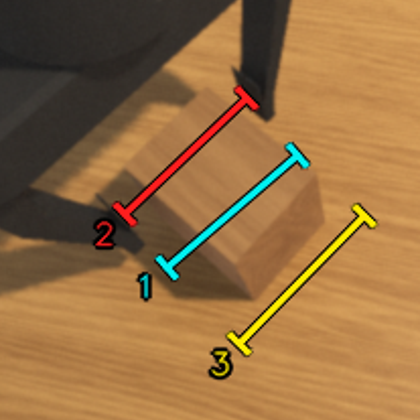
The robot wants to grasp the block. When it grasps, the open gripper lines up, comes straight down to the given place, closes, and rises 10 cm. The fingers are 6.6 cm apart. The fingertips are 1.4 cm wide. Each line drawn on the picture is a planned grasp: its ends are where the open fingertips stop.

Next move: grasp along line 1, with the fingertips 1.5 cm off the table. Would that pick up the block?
Yes
